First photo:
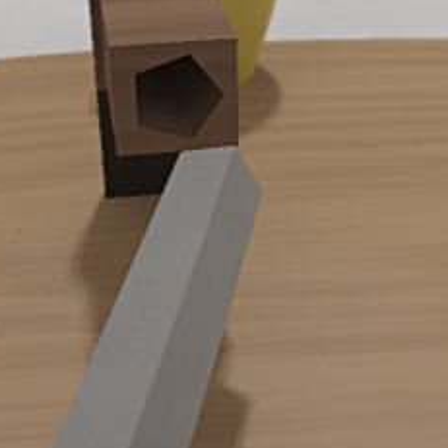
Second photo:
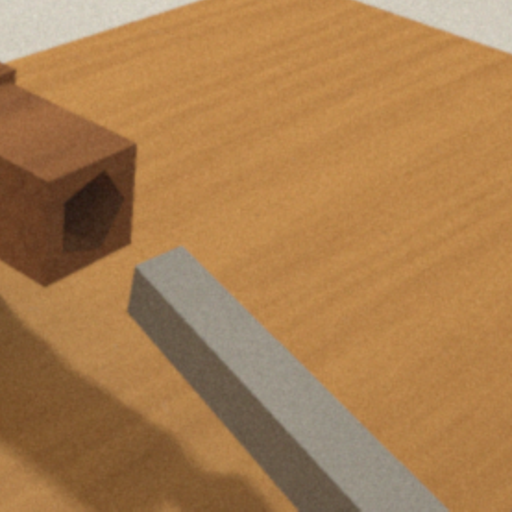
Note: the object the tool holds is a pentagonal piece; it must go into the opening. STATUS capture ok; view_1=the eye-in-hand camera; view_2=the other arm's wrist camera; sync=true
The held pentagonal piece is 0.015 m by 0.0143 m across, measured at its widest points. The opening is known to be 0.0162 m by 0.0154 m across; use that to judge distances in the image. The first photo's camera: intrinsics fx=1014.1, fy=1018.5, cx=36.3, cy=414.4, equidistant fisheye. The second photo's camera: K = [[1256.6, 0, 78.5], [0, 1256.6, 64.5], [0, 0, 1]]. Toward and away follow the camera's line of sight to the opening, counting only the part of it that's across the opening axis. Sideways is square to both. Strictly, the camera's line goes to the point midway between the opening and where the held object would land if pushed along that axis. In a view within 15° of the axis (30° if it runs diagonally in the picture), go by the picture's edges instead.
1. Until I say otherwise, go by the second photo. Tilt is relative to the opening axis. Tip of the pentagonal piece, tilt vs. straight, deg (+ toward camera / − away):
-13.9°

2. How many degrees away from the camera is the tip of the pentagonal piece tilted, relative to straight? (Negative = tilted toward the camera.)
13.9°

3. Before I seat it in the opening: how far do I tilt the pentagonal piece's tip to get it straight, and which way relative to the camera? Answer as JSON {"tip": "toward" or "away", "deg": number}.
{"tip": "toward", "deg": 13.9}

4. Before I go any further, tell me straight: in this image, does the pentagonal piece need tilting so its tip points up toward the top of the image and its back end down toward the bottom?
No

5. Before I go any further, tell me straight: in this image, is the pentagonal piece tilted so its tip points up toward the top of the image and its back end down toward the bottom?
Yes

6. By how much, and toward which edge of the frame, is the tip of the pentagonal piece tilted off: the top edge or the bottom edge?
12.0° toward the top edge

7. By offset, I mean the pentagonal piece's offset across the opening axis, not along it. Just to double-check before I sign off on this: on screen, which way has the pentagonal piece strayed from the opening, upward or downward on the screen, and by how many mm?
Downward, 4.5 mm

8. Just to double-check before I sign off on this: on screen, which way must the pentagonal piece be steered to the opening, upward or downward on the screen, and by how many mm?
Upward, 4.5 mm

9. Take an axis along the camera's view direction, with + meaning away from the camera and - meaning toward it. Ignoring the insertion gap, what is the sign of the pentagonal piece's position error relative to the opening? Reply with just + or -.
+

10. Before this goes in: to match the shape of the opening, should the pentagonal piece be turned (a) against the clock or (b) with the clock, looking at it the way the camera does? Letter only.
a

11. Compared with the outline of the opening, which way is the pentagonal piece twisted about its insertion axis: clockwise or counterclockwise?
It's twisted clockwise.
